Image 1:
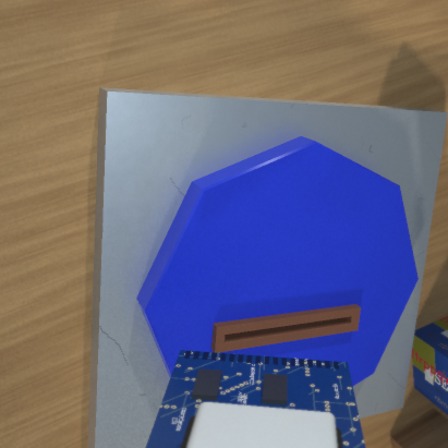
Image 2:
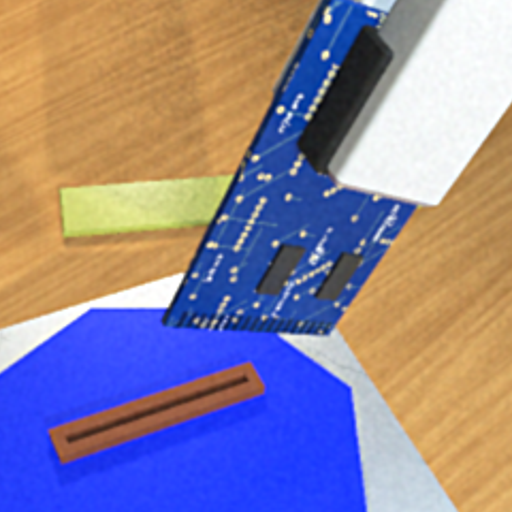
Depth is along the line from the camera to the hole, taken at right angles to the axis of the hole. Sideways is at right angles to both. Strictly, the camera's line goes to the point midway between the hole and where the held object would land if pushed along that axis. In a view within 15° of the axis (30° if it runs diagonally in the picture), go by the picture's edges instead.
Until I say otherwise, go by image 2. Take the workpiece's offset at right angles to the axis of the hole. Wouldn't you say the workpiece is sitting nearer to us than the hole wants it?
No
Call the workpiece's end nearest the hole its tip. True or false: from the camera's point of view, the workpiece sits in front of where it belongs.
False
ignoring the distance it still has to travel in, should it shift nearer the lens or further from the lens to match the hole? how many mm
nearer the lens, 3.4 mm
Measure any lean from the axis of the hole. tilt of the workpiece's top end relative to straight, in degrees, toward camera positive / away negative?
-10.7°
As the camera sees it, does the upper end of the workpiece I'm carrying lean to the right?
Yes
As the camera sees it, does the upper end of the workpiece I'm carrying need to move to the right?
No
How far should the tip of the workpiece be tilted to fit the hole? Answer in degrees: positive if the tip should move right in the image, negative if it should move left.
+24.9°
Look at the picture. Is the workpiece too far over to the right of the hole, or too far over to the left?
right
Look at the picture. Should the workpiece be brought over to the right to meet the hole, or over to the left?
left
